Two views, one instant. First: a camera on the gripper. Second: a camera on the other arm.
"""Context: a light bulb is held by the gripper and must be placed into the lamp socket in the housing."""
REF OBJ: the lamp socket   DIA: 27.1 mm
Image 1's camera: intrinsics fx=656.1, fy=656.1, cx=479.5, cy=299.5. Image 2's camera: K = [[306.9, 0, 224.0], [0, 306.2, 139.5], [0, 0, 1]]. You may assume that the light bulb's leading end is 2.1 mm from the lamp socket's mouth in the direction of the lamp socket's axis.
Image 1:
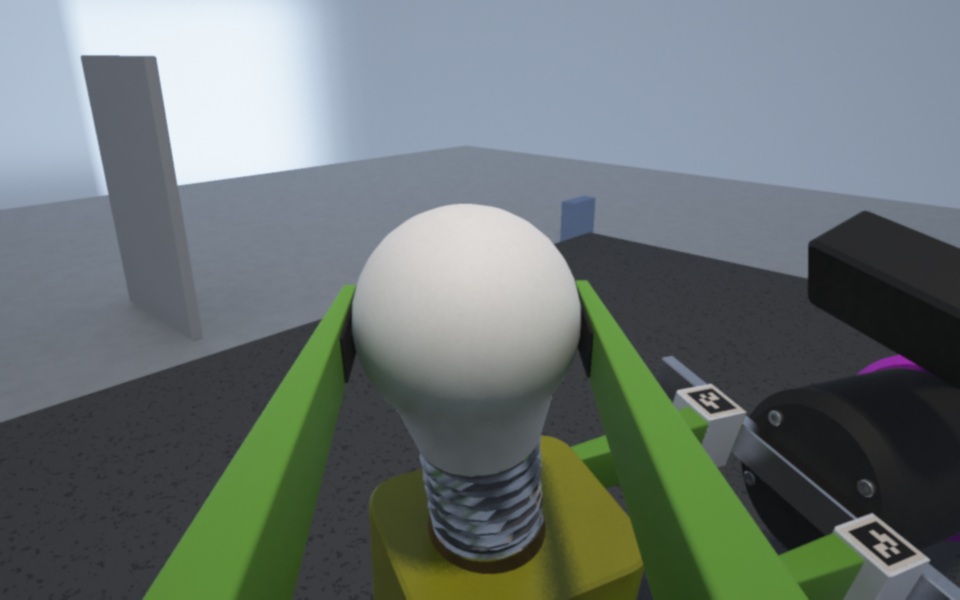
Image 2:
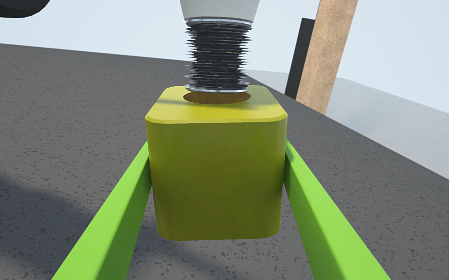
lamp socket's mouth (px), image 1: (486, 523)
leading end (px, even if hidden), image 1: (487, 517)
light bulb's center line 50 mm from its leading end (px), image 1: (468, 333)
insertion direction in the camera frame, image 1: [-0.04, 0.87, 0.49]
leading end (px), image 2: (216, 90)
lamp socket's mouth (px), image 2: (217, 95)
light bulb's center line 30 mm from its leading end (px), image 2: (219, 9)
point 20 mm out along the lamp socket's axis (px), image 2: (216, 43)
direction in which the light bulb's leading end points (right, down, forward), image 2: [-0.03, 0.97, 0.25]
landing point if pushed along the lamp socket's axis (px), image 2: (217, 95)
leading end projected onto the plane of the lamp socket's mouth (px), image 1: (486, 523)
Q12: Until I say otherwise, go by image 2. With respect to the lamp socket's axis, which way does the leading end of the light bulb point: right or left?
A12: left
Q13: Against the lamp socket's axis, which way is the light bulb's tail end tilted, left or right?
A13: right
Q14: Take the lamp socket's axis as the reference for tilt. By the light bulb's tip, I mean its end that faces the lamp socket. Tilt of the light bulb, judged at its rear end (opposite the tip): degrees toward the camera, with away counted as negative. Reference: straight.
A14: -7°
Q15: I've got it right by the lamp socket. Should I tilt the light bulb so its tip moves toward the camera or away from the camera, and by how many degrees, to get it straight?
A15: Tip away from the camera, 7°
